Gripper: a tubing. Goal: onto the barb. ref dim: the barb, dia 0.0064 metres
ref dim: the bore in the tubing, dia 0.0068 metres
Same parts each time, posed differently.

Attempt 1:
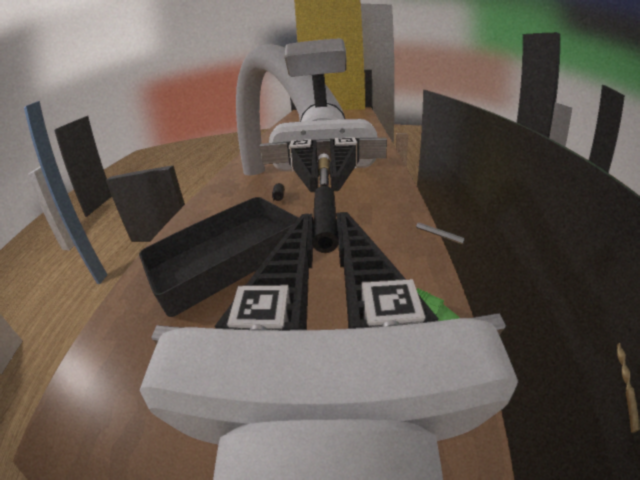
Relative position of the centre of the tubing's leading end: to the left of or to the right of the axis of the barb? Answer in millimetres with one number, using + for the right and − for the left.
0
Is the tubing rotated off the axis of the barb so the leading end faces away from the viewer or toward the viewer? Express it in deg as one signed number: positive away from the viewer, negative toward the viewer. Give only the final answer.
0
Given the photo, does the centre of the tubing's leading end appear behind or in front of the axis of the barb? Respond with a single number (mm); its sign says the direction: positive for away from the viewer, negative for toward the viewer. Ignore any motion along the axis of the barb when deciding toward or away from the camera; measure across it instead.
0
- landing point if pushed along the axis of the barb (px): (324, 186)
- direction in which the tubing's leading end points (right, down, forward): [0.01, -0.60, 0.80]
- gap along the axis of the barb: 11 mm

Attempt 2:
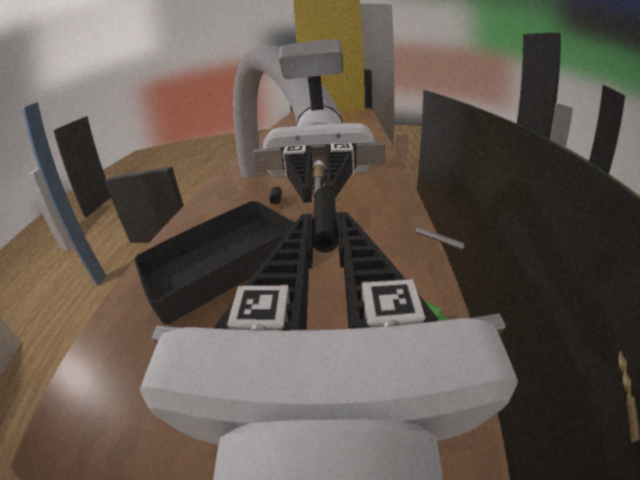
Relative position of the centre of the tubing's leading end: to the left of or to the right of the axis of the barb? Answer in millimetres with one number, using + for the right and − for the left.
+4
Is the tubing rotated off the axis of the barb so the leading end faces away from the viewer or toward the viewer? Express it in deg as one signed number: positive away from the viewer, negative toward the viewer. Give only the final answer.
+1
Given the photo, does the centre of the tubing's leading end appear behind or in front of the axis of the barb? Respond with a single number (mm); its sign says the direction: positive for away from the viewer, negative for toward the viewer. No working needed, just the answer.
-1
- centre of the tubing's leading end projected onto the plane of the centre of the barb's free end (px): (324, 195)
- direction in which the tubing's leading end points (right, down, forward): [0.01, -0.58, 0.81]
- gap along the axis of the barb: 0 mm
